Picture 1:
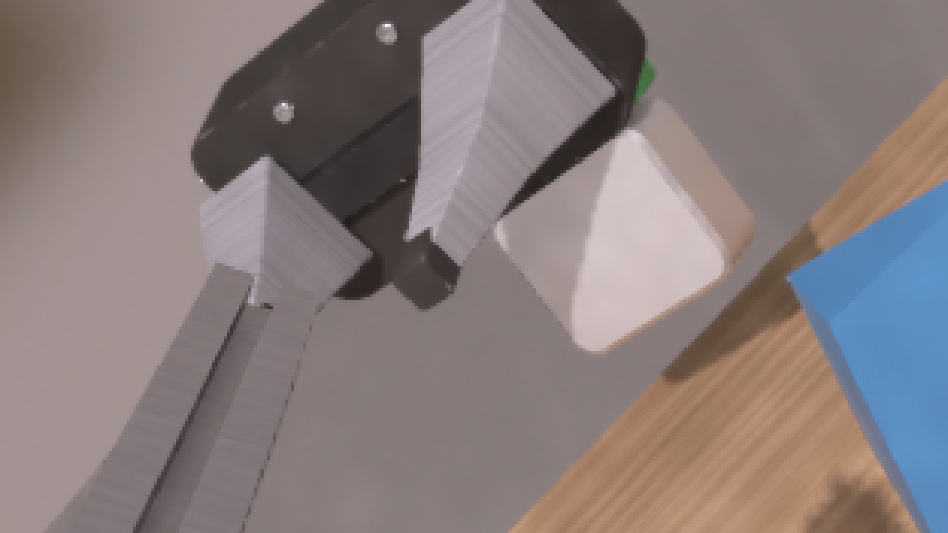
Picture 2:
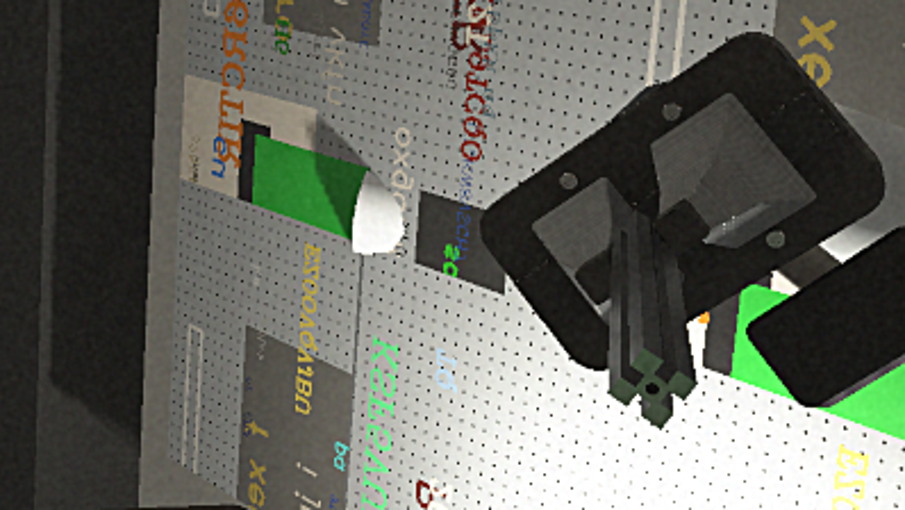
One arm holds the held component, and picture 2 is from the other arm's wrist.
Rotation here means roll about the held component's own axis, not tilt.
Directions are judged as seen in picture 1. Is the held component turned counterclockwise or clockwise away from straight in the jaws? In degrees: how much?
Clockwise, 19°

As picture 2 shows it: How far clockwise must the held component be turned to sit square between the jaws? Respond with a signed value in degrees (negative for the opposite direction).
+19

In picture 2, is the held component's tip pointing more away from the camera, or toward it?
Toward

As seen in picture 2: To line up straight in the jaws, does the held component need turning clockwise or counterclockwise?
Clockwise
